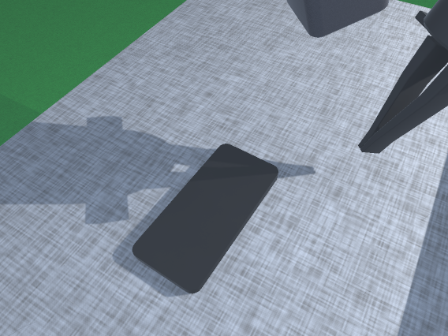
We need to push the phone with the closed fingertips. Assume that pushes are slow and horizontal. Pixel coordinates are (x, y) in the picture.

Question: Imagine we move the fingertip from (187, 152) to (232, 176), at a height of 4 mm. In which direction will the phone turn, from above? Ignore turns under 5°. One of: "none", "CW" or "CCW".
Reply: CW

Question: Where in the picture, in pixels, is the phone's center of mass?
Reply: (211, 208)
